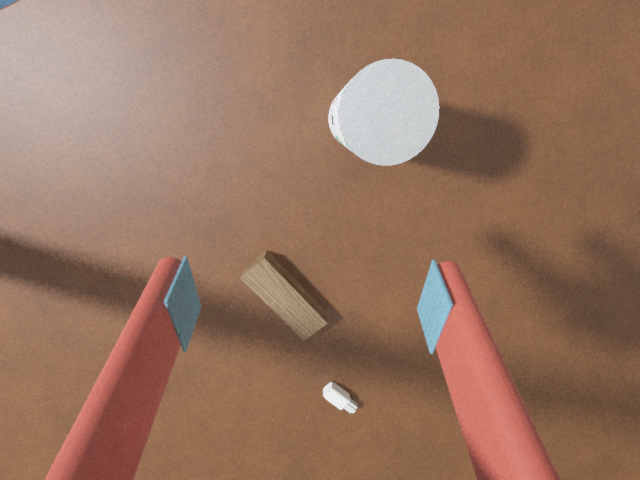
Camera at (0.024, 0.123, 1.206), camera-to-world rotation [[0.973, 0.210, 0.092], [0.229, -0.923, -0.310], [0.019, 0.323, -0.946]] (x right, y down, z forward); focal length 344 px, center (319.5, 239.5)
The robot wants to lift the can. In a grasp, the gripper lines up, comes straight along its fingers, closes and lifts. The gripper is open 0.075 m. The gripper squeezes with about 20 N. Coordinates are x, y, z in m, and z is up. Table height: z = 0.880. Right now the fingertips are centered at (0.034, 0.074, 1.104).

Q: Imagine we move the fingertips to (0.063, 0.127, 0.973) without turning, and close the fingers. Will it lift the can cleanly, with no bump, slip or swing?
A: Yes.

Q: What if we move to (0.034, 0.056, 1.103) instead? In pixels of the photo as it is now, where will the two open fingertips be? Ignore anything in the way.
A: (190, 326) and (406, 328)

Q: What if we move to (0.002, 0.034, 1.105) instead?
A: (90, 365) and (304, 366)

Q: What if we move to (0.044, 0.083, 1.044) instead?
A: (258, 215) and (411, 218)

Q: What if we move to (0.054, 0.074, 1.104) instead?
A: (255, 294) and (479, 297)

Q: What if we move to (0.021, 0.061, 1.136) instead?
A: (95, 374) and (397, 375)

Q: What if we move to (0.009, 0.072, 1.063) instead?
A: (168, 232) and (340, 235)

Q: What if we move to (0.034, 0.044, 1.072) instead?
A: (210, 310) and (379, 311)

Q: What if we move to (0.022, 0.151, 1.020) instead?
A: (244, 60) and (398, 65)
